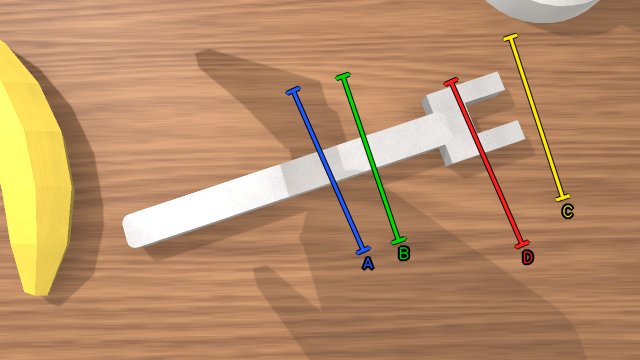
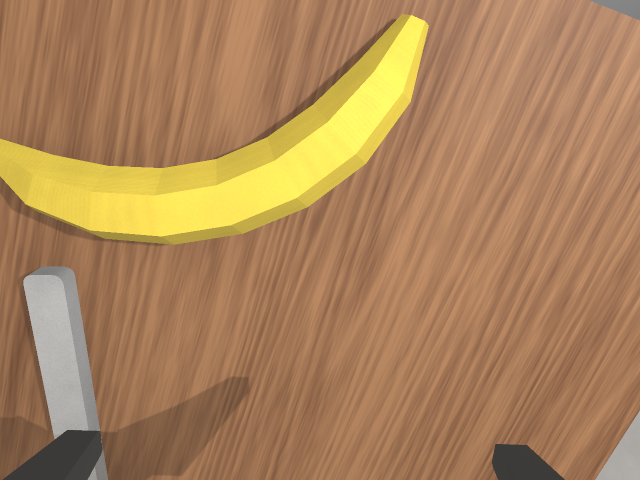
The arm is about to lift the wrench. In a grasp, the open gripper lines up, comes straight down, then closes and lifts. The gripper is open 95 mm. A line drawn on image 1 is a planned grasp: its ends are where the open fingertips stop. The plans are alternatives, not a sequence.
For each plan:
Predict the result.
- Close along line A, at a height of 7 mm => It's held firmly, and lifts cleanly.
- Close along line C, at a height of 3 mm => The fingers miss it, and close on air.
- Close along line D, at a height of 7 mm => It swings in the fingers, since they grip too far from its center of mass.
